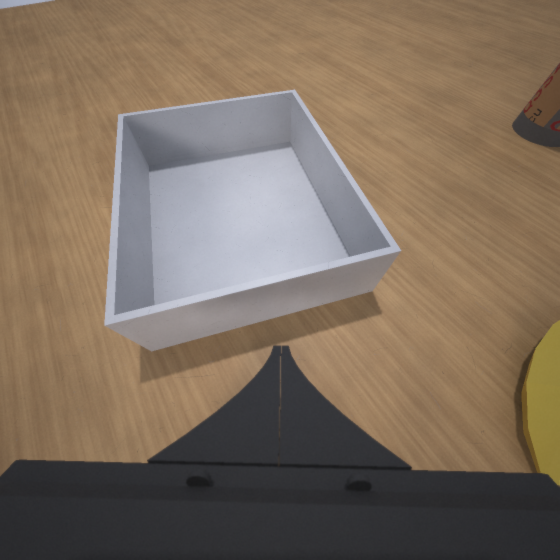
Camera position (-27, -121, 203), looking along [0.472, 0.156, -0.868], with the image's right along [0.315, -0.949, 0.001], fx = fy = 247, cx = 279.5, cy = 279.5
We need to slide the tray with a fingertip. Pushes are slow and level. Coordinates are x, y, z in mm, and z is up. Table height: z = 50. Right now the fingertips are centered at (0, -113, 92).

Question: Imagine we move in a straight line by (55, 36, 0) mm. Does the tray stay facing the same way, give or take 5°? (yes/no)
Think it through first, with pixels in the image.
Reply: The push goes from (281, 349) to (251, 237).
In the image, it goes mostly up.
The center of mass is at (238, 204). Projected to the push's height, it's at (232, 174).
The push's line passes through the center of mass.
Pushing up, through the center of mass, slides it with almost no turn.
Answer: yes

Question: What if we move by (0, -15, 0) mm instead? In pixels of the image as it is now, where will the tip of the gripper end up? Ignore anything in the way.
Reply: (313, 360)

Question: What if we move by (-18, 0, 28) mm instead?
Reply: (263, 382)
